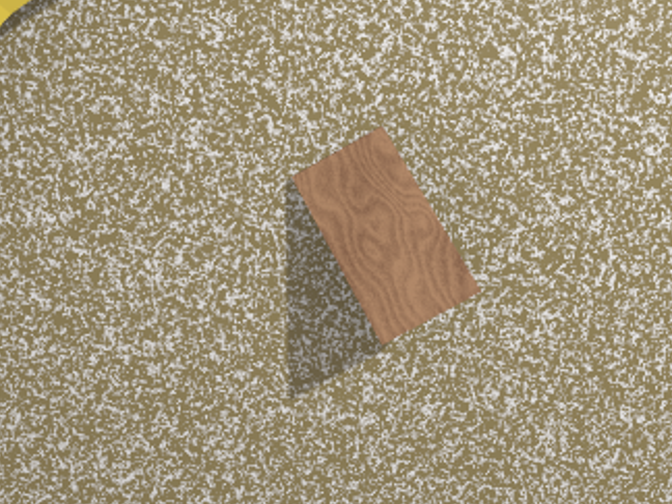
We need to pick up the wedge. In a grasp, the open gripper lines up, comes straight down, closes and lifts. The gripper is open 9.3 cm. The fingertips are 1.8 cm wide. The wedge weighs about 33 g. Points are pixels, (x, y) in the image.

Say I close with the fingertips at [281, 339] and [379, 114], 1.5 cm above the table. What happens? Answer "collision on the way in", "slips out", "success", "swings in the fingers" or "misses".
slips out
